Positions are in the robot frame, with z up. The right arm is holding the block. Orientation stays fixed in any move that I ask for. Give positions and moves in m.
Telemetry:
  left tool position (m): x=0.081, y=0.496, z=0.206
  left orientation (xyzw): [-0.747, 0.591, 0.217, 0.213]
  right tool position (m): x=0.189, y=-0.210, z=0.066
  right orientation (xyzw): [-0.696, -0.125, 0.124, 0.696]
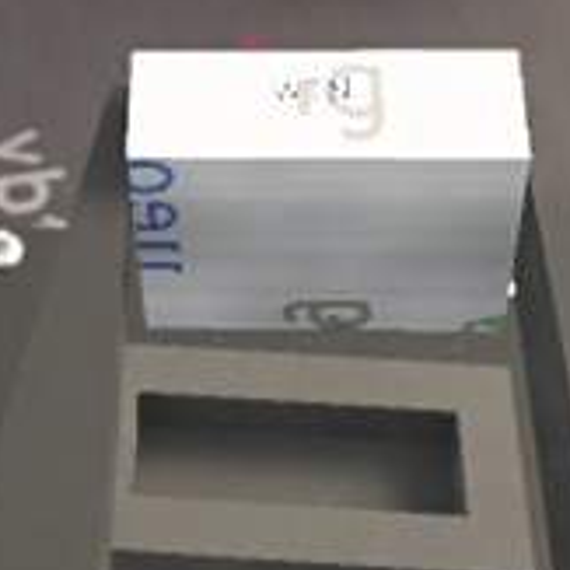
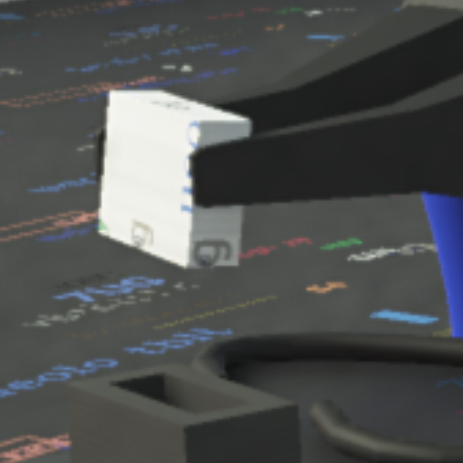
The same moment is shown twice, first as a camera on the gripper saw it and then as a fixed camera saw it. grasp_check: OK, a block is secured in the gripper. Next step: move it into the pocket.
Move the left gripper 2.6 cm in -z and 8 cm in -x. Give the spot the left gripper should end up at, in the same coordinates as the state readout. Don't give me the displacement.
x=0.001, y=0.496, z=0.180

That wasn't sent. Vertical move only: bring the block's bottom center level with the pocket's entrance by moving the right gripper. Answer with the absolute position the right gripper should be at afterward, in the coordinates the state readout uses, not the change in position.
x=0.189, y=-0.210, z=0.041

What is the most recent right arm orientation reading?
[-0.696, -0.125, 0.124, 0.696]
